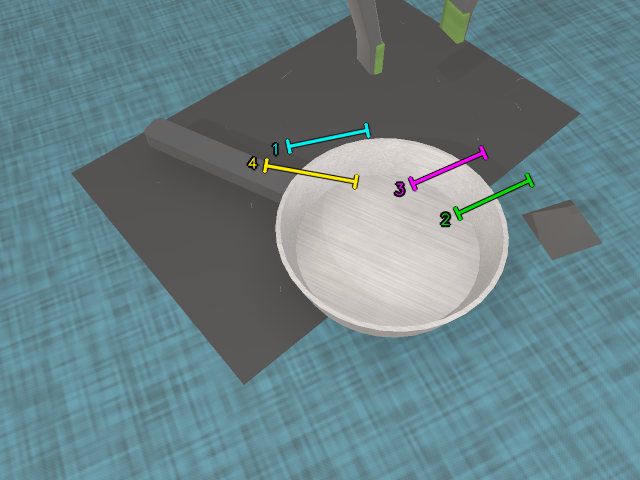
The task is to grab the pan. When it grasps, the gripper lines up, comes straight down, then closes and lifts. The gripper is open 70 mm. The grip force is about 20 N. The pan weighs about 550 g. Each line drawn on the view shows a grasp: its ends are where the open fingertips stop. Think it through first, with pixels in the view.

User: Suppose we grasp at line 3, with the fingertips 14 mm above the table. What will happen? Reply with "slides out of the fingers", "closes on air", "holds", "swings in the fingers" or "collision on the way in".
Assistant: Open fingertips: [412, 183] and [483, 152]
Way in: clear.
The fingers overlap it by 19 mm from their tips.
Width at the pads: 21 mm
Once gripped, the pads press on it about 15° from head-on.
Weight: about 550 g
Center of mass: [375, 235], 82 mm horizontally from the middle of where it's gripped
That's more twist than the pads can resist.
Answer: swings in the fingers
